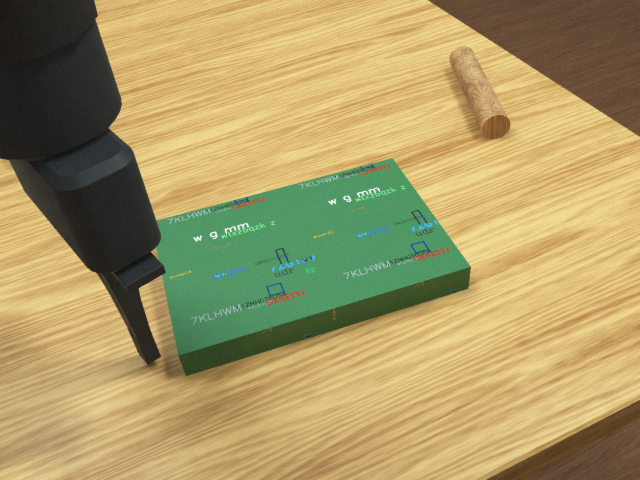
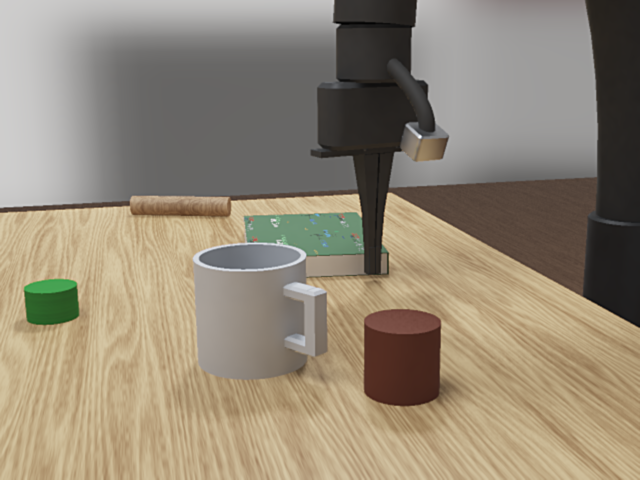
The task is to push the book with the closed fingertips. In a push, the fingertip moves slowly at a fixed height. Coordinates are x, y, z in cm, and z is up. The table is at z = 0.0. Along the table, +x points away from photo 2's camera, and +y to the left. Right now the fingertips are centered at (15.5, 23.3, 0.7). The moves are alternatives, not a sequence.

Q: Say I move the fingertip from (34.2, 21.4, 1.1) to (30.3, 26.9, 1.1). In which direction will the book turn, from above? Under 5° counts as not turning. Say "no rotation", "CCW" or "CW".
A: CCW

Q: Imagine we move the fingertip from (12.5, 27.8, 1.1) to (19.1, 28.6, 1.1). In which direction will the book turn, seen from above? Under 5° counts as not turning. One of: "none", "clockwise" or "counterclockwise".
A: none

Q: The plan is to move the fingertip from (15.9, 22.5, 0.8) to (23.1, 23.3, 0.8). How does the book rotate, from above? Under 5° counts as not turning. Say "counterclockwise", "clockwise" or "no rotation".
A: counterclockwise

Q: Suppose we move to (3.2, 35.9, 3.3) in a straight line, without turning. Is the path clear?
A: Yes.

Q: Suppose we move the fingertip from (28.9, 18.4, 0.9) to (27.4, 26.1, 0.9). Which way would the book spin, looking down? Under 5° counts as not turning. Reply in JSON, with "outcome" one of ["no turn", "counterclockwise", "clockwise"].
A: {"outcome": "no turn"}

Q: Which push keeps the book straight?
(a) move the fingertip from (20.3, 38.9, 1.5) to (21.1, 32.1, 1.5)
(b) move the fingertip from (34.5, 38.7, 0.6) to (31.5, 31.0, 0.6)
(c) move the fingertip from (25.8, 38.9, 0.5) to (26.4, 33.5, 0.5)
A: (c)

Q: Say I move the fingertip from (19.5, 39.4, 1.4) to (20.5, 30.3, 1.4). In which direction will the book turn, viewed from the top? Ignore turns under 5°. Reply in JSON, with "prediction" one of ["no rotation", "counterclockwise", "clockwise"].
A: {"prediction": "counterclockwise"}

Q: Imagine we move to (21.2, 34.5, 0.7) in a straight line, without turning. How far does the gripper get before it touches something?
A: About 2.2 cm

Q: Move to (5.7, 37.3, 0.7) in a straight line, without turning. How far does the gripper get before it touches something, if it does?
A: All the way
